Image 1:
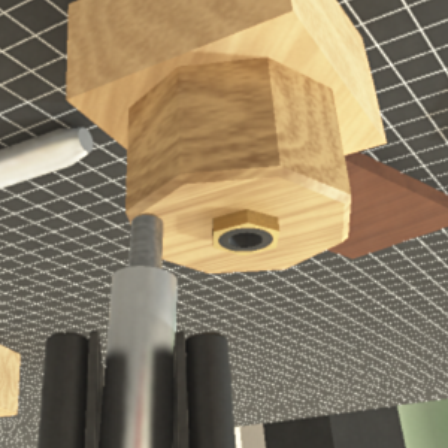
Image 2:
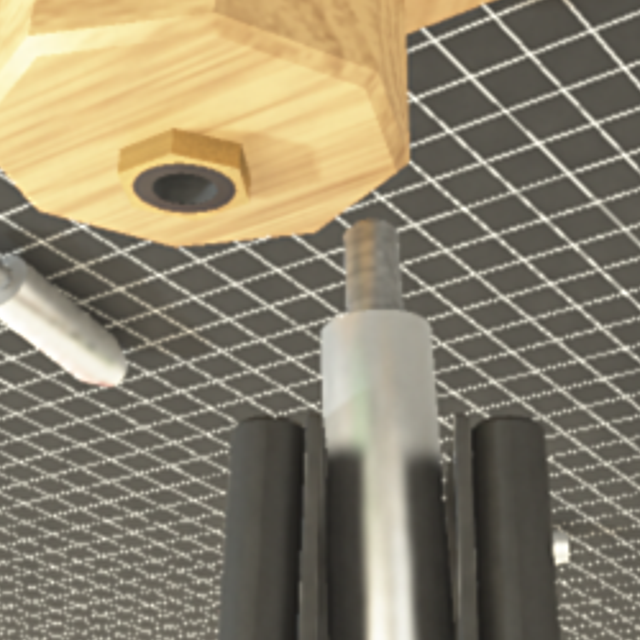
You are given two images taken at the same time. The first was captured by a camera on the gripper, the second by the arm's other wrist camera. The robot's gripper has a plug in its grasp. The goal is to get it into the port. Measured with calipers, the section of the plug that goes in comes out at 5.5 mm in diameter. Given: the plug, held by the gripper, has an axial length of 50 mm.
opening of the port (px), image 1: (245, 240)
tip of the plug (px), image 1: (147, 218)
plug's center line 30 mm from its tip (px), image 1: (138, 403)
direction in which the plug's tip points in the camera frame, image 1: [0.06, -0.79, 0.61]
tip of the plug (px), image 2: (370, 227)
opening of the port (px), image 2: (184, 188)
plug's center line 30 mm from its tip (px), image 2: (386, 541)
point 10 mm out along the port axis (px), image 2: (175, 286)
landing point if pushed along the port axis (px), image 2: (370, 225)
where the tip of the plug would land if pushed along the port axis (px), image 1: (147, 217)
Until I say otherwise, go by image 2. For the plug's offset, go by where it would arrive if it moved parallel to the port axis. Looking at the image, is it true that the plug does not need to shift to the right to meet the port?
Yes
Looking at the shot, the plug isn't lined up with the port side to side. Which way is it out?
Right
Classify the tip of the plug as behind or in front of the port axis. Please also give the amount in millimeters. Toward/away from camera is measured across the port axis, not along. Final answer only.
behind, 6.7 mm
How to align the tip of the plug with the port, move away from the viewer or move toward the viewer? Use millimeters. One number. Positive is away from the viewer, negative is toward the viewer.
-6.7
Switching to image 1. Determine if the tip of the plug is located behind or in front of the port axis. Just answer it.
in front
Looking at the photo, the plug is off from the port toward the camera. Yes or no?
Yes
